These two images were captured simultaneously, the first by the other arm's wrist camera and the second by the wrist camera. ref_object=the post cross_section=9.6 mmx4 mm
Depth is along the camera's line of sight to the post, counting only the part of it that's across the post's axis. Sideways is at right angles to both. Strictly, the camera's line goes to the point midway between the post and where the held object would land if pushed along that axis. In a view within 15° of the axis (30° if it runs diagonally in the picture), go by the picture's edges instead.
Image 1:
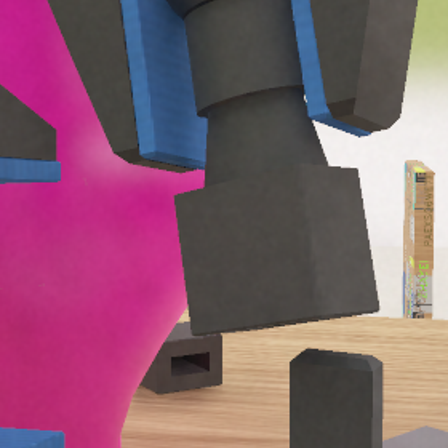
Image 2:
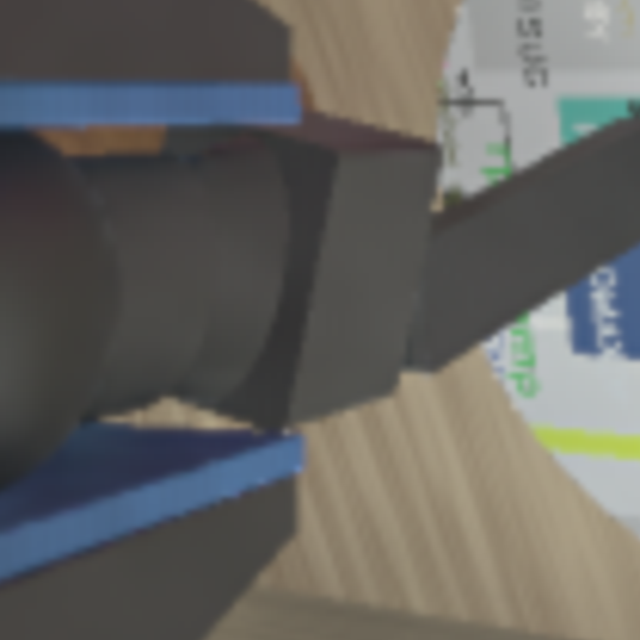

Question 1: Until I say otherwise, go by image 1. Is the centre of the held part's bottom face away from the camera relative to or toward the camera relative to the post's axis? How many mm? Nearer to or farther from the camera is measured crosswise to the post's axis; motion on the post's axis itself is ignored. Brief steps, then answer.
Image 1: leading end at [285, 324], post at [336, 353]
Image 2: leading end at [343, 250], post at [393, 314]
Let g be the gap along the axis, d the offset away from image 1's camera, and s the offset to the right in image 1
s ≈ -5.7 mm
In image 1 it looks 3.0 mm out along the axis: 0.97 g + 0.24 d + 0.01 s = 3.0
In image 2 it looks 0.9 mm out along the axis: 0.64 g - 0.76 d + 0.09 s = 0.9
Solving: g = 3.0 mm, d = 0.7 mm
Final answer: 0.7 mm away
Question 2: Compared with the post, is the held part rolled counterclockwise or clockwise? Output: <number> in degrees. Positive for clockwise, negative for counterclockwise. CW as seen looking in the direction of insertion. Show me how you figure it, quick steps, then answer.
Across its leading end, its midline runs from [222, 333] to [353, 314]
Matched to the post, that would run from [213, 334] to [362, 314]
So it's rolled about 13° clockwise
Final answer: +13
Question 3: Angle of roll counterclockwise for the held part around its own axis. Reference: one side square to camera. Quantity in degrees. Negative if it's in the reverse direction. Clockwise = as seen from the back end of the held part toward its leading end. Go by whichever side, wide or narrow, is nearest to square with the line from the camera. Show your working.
Across its leading end, its midline runs from [222, 333] to [353, 314]
Square to the camera, that would run from [205, 335] to [366, 314]
So it's rolled about 35° clockwise
Final answer: -35
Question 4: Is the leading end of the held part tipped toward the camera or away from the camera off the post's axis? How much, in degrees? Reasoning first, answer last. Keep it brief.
If it were straight, the held part would be seen about 77° from end-on
It's seen about 91° from end-on
Its back end leans 91 - 77 = 14° away from the camera, so its leading end points toward the camera
Final answer: 14° toward
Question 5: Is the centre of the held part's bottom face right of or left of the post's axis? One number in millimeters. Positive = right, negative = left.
-5.7
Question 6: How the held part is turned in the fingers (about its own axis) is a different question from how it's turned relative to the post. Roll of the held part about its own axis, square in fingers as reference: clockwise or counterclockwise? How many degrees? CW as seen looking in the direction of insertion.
13° clockwise
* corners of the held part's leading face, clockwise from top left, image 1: [188, 337], [321, 318], [383, 311], [255, 330]
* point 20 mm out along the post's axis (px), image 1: [338, 175]
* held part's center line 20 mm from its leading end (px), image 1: [260, 152]
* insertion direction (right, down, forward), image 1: [0.00, 1.00, 0.09]
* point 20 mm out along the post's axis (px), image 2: [218, 413]
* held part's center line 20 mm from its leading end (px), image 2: [196, 273]
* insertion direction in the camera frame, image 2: [0.52, -0.20, 0.83]
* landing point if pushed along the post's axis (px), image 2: [368, 238]
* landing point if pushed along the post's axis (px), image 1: [285, 350]
